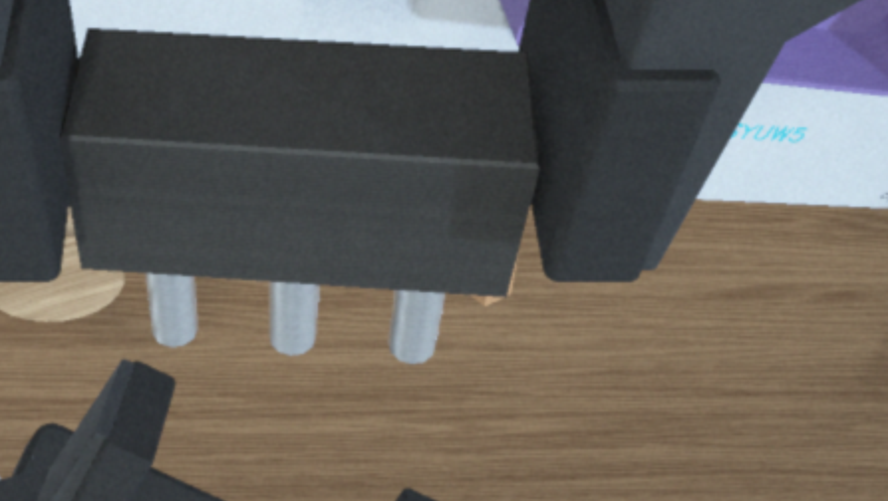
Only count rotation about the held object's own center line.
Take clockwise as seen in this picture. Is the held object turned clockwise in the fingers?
Yes
